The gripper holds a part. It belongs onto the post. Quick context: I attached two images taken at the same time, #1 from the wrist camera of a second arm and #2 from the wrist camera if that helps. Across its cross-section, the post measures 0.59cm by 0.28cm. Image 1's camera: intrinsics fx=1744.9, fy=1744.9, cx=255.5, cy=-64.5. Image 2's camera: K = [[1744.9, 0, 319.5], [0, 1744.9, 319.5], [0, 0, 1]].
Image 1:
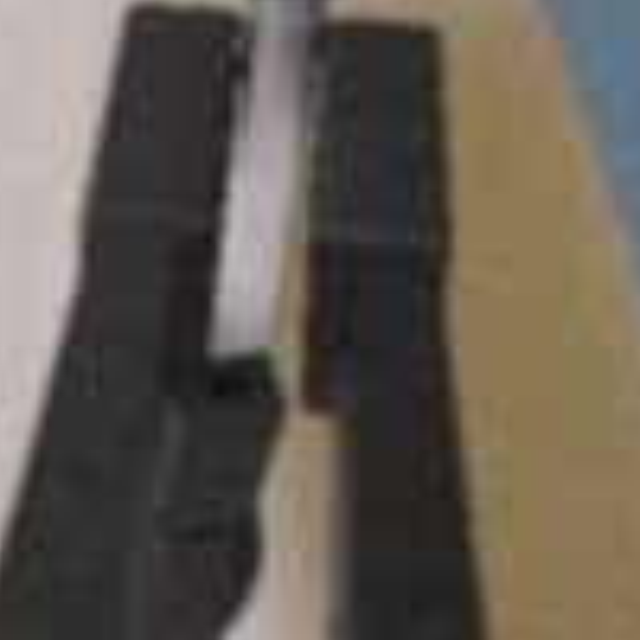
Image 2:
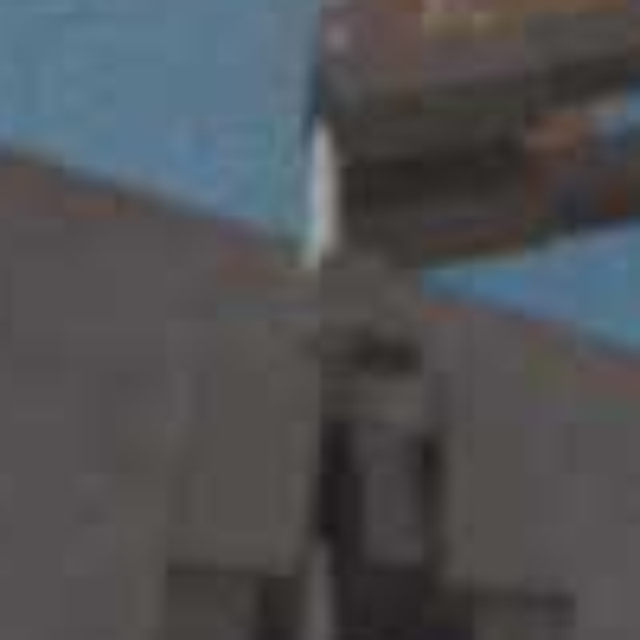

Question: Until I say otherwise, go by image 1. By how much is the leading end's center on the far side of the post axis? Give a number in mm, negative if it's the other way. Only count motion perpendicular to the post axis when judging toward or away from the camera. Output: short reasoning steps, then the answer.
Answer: Image 1: leading end at (227, 384), post at (243, 336)
Image 2: leading end at (343, 299), post at (317, 294)
Let g be the gap along the axis, d the offset away from image 1's camera, and s the offset to the right in image 1
s ≈ -0.9 mm
In image 1 it looks 4.3 mm out along the axis: 0.56 g - 0.83 d = 4.3
In image 2 it looks 2.5 mm across the axis (right is positive): -0.98 d + 0.2 s = 2.5
Solving: g = 3.6 mm, d = -2.7 mm
So: -2.7

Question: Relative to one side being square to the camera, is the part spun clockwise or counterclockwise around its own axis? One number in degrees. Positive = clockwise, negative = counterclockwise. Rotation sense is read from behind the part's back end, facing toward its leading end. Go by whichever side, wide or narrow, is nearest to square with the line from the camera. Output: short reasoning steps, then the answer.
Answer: Across its leading end, its midline runs from (171, 390) to (281, 378)
Square to the camera, that would run from (172, 367) to (282, 401)
So it's rolled about 28° clockwise
So: 28

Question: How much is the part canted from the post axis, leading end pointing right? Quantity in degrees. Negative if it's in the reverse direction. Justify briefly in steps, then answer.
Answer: Leading end at (227, 384)
30 mm back along its center line: (174, 565)
If it were straight, that would be at (206, 548)
The difference has a component of 30.0 px left
At about 9.99 px/mm, that's 30.0 / 9.99 = 3.0 mm
Its back end leans asin(3.0 / 30) = 6° that way, so its leading end points right
So: 6

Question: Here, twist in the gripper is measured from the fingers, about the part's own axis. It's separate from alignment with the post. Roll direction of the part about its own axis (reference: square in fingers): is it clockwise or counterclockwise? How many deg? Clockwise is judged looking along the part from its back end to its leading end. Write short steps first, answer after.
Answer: Across its leading end, its midline runs from (171, 390) to (281, 378)
Square in the fingers, that would run from (170, 383) to (283, 385)
So it's rolled about 9° clockwise
So: Clockwise, 9 degrees

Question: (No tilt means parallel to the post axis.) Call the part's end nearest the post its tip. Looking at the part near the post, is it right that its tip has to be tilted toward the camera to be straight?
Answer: Yes

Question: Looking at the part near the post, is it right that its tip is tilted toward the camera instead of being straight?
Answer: No

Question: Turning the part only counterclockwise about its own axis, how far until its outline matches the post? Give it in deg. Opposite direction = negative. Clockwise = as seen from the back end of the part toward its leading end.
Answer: 9
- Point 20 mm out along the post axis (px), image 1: (228, 453)
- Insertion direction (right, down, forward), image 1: [0.08, -0.73, -0.68]
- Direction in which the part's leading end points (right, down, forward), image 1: [0.19, -0.76, -0.62]
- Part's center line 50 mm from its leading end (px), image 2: (379, 549)
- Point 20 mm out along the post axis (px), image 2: (311, 395)
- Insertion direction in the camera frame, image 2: [0.03, -0.46, 0.88]
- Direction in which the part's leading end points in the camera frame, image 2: [-0.04, -0.36, 0.93]
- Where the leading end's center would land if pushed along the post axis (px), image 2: (343, 283)
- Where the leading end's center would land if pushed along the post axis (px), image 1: (230, 361)

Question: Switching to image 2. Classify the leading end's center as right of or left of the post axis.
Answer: Right
